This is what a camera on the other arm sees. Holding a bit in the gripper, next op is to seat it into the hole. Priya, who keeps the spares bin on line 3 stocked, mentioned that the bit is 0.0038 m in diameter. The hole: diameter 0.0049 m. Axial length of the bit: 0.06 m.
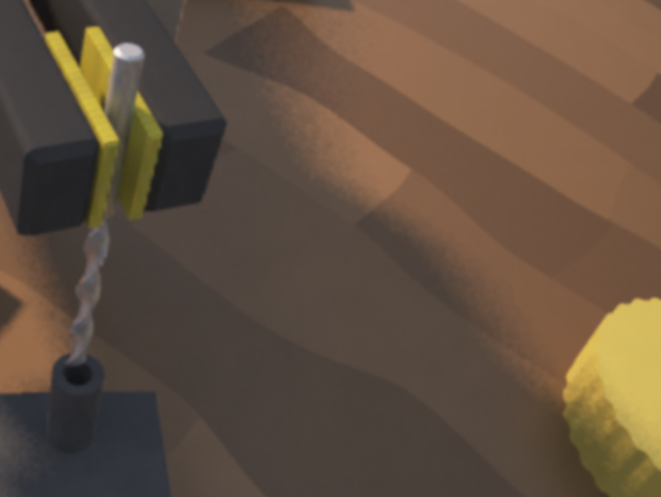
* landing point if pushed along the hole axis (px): (75,366)
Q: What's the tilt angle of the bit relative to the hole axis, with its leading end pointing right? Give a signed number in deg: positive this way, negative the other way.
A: -2
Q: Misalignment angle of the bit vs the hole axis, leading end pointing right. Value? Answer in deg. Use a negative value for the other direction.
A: -2
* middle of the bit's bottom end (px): (75,361)
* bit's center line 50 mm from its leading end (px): (118,115)
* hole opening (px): (78,373)
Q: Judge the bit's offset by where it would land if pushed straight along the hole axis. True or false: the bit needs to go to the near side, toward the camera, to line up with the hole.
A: True
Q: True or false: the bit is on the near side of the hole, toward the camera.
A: False
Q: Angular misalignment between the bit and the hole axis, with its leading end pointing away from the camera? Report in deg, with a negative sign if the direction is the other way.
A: -1
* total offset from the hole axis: 1.6 mm
